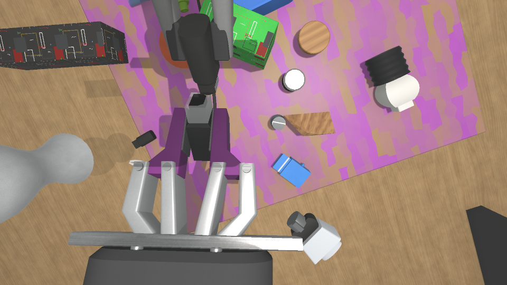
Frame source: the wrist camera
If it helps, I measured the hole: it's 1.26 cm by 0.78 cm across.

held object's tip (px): [210, 86]
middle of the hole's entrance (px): [198, 99]
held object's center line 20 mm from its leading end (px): [201, 55]
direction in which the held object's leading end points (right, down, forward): [0.03, 0.50, 0.87]
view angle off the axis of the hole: 60°
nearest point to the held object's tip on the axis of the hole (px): [194, 83]
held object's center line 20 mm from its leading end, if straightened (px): [204, 47]
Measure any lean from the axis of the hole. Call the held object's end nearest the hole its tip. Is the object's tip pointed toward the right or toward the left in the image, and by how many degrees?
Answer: Toward the right, 6°
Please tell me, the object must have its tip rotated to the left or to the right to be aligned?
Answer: To the left.
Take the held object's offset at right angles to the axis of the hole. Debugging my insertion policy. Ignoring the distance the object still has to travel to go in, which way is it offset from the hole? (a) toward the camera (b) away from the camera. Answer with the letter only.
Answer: a
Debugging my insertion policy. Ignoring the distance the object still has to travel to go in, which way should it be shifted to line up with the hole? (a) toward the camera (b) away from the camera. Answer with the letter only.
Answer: b
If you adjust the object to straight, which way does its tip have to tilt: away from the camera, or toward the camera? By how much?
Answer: Toward the camera, 18 degrees
